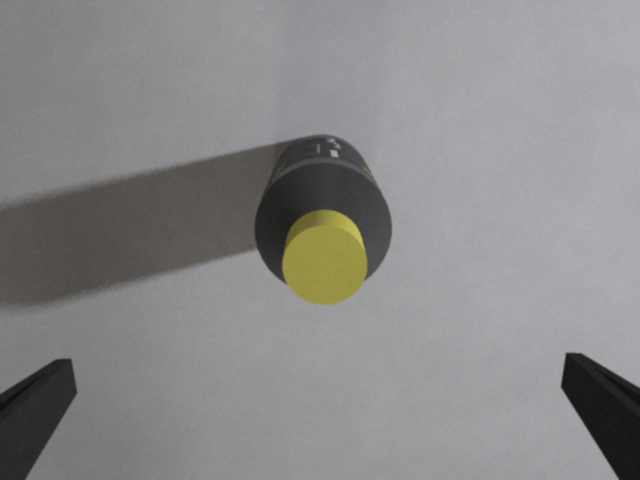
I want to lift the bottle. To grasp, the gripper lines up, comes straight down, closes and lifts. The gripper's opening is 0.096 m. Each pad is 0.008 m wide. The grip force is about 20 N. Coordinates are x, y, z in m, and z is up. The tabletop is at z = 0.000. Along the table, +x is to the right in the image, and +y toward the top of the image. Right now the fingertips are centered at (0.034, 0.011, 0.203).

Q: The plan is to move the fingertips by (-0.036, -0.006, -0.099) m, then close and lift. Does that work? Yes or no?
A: No
